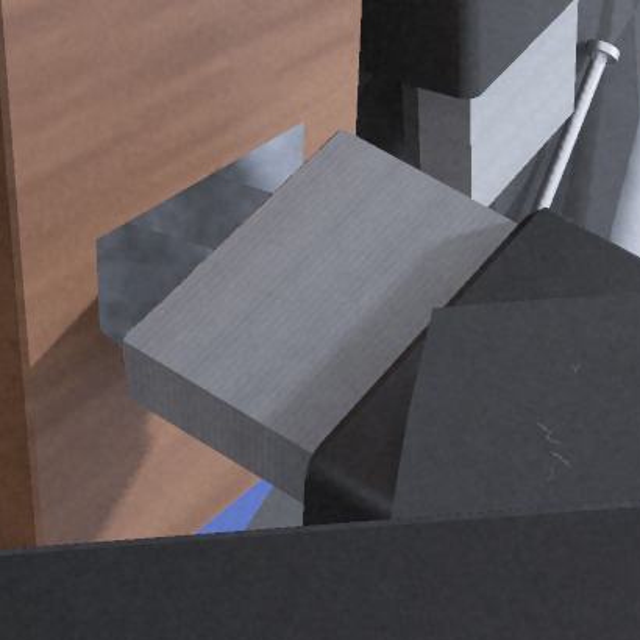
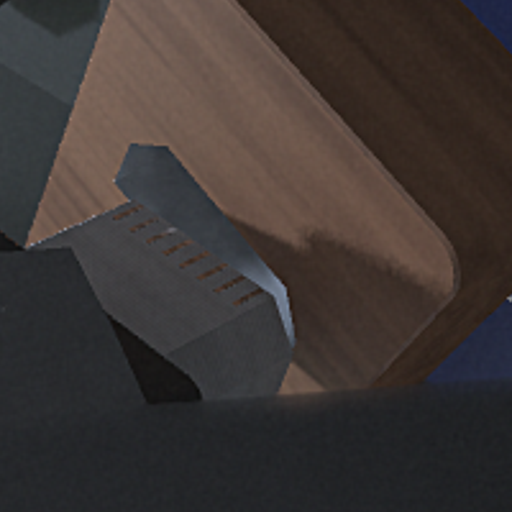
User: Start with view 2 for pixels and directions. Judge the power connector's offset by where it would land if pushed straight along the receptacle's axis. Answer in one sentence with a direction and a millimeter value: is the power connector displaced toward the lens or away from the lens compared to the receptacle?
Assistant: It is displaced 0.8 mm toward the lens.

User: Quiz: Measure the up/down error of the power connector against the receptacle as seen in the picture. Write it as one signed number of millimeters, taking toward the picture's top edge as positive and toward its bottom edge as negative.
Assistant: -2.4 mm

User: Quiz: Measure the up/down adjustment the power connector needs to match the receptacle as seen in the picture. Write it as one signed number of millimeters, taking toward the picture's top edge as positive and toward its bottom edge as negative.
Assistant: +2.4 mm

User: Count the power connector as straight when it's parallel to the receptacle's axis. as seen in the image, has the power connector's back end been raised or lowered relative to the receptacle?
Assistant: it's been raised.

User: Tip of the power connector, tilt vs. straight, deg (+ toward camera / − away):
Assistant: -12°

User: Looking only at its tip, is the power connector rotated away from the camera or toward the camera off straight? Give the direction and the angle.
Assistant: Away from the camera, 12°

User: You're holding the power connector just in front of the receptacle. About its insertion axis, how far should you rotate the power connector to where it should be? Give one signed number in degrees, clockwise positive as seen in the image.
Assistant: +18°

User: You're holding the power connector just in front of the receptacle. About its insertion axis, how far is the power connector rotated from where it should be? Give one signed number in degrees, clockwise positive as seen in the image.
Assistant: -18°
